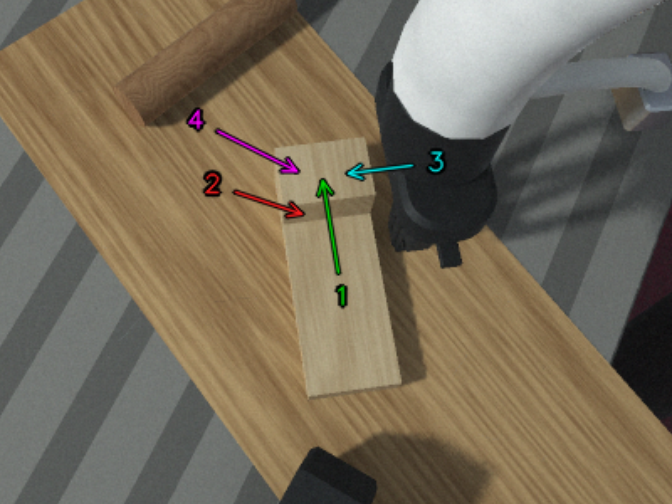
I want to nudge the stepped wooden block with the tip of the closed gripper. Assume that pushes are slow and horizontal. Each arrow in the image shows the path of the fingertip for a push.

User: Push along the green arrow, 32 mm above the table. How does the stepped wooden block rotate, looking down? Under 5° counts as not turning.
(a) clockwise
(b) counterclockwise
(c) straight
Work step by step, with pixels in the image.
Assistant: The push goes from (338, 273) to (322, 181).
In the image, it goes mostly up.
The center of mass is at (330, 239). Projected to the push's height, it's at (332, 231).
The push's line passes through the center of mass.
Pushing up, through the center of mass, slides it with almost no turn.
Answer: c
